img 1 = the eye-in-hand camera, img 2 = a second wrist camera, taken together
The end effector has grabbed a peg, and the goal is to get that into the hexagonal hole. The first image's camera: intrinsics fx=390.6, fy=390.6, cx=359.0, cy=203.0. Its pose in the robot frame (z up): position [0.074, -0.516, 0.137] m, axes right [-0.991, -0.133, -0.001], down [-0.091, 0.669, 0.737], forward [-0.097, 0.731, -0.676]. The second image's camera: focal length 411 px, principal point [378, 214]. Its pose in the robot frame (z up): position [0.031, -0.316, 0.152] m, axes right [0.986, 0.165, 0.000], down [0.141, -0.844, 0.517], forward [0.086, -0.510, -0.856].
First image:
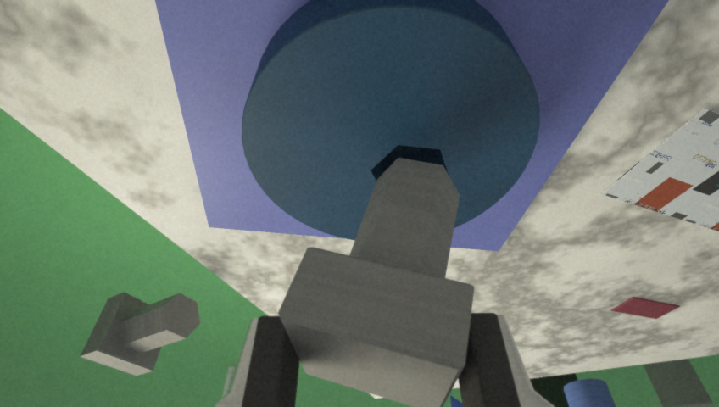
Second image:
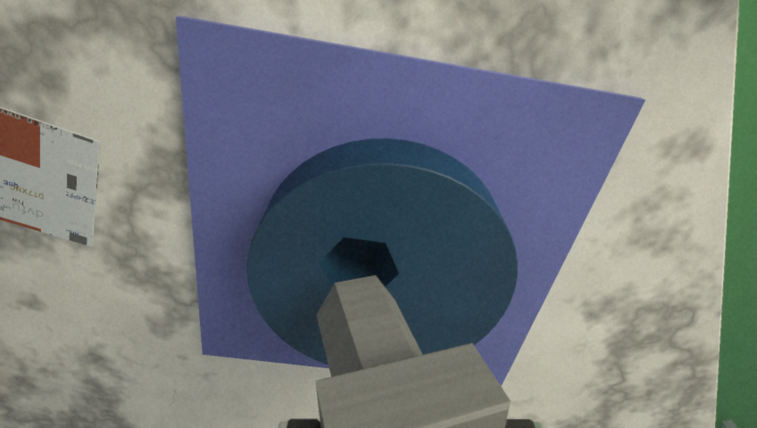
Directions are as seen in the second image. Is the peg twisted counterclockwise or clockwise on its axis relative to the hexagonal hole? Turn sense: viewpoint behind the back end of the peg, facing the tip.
counterclockwise

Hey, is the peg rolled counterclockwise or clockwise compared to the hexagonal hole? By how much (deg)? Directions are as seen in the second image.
9° counterclockwise

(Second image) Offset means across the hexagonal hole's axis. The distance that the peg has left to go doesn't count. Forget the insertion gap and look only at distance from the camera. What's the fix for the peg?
Move it toward the camera.

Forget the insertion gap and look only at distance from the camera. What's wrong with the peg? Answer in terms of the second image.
Too far from the camera.

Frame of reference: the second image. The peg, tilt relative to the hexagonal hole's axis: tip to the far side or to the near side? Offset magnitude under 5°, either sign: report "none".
none

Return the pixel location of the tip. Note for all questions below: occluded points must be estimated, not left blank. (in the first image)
[417, 187]

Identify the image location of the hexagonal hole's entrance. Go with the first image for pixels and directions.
[410, 174]

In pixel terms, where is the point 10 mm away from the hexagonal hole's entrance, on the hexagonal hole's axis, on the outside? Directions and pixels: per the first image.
[412, 192]

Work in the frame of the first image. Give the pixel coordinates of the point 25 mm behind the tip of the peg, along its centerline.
[401, 245]

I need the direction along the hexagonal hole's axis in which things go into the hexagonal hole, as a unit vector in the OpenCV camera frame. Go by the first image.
[0.00, -0.74, 0.68]

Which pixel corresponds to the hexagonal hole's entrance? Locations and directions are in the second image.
[359, 268]

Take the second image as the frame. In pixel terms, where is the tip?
[356, 307]

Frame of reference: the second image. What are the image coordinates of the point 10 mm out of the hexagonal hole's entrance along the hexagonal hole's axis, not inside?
[358, 285]

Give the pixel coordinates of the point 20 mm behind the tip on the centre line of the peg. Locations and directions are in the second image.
[371, 347]

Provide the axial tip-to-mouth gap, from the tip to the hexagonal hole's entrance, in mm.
13.9

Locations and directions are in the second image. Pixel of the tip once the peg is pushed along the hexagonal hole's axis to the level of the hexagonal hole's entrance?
[358, 281]

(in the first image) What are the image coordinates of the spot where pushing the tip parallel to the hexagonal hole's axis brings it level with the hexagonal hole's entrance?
[413, 161]

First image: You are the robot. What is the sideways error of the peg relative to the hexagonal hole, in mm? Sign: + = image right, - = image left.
+1.8 mm
